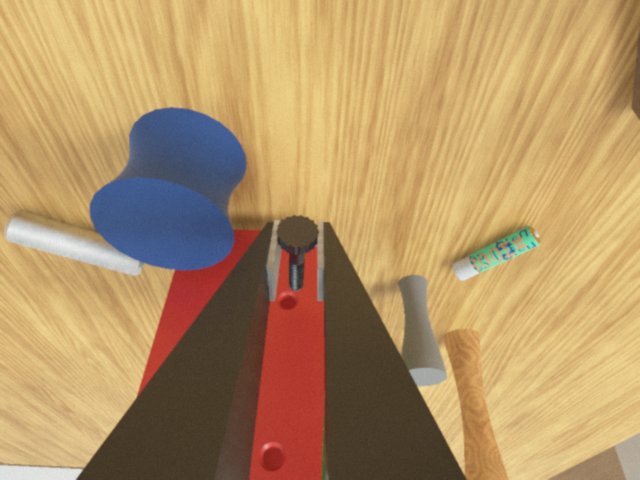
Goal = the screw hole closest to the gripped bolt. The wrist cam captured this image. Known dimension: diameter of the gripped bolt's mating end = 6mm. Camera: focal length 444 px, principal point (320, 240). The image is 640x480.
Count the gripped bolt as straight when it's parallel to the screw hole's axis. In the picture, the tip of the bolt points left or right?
left
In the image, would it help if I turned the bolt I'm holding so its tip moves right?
Yes
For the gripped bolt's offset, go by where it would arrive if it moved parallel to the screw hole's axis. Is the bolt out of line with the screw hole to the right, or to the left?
right
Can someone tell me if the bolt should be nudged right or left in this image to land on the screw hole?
It should be nudged left.
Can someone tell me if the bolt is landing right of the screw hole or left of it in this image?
It's landing right of it.
